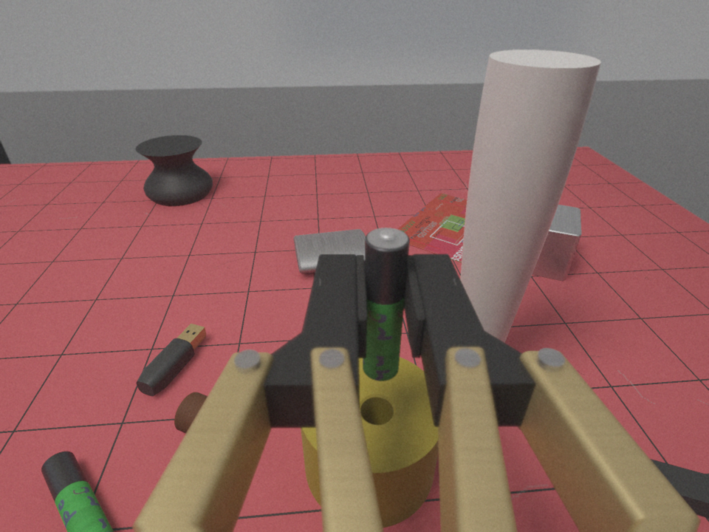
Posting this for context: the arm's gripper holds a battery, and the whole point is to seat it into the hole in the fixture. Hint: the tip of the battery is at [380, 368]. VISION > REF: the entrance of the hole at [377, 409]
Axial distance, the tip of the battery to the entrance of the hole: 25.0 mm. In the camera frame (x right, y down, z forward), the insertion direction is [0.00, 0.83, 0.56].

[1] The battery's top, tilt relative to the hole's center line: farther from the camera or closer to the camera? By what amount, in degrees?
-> 0°

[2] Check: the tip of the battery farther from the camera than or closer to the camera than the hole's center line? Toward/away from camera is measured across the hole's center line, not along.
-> closer

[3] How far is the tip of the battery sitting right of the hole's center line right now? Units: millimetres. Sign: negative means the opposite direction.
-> 0.4

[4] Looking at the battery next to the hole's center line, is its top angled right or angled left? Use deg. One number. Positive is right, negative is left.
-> 0
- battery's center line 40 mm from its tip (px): [386, 252]
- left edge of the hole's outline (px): [360, 408]
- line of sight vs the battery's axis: 43°
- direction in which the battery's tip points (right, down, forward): [0.00, 0.83, 0.56]
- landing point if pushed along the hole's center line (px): [377, 421]
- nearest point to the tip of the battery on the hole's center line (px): [379, 355]
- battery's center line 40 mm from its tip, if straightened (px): [386, 252]
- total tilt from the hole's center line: 0°
